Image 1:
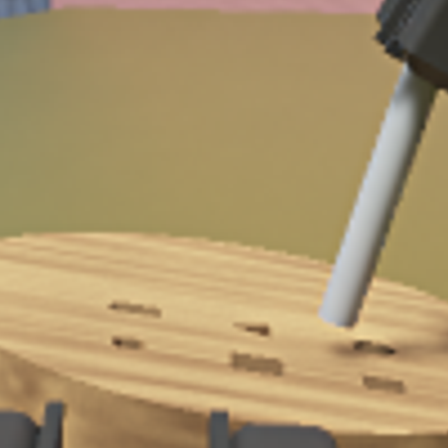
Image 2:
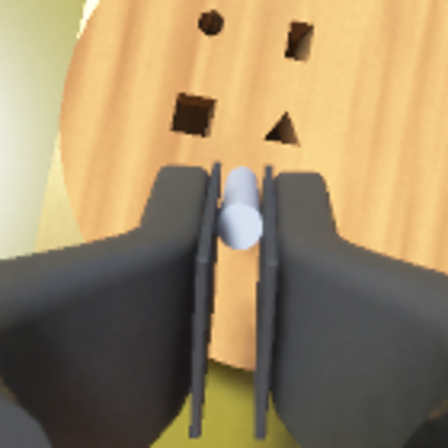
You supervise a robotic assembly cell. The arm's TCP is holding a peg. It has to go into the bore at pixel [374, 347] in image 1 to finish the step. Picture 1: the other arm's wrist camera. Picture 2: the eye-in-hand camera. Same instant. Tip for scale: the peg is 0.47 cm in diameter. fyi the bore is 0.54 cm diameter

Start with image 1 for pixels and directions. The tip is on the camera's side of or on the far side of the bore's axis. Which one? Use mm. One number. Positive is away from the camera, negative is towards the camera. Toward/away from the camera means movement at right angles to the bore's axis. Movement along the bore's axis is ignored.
-6.1
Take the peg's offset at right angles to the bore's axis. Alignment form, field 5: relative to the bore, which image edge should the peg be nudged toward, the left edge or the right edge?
Right edge
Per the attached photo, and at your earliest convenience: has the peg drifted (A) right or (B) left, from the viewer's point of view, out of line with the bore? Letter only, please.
B
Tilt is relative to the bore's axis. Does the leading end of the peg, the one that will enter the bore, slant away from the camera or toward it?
away
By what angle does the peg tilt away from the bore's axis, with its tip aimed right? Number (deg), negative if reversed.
-8
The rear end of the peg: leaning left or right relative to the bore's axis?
Right
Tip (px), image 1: (337, 319)
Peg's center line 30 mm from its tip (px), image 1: (419, 83)
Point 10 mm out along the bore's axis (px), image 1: (389, 270)
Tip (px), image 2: (241, 182)
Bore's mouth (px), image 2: (267, 225)
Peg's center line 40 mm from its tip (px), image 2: (239, 226)
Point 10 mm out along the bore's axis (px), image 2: (275, 228)
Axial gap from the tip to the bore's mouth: 4.3 mm
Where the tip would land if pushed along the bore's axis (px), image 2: (239, 182)
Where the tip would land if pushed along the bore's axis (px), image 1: (330, 353)
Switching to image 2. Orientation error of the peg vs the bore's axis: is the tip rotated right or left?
Right
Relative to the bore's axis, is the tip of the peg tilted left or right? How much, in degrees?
Right, 6°
